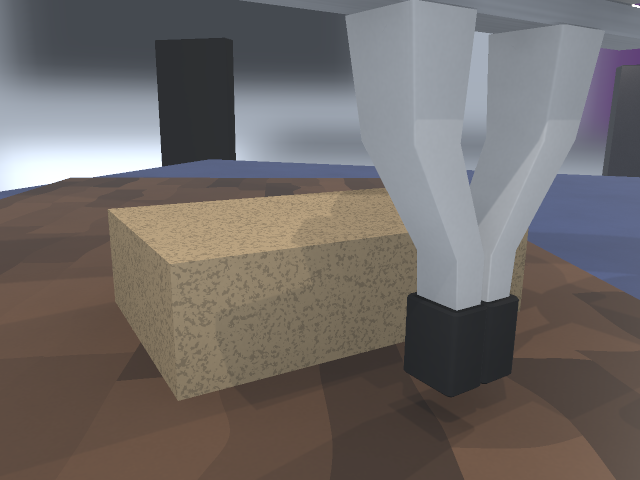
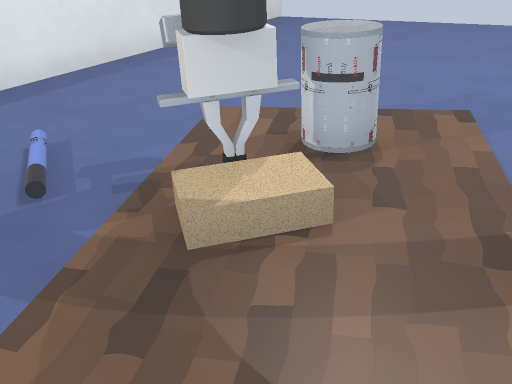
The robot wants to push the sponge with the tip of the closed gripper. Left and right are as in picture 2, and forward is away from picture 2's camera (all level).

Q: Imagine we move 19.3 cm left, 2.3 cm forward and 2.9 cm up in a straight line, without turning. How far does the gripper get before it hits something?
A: All the way
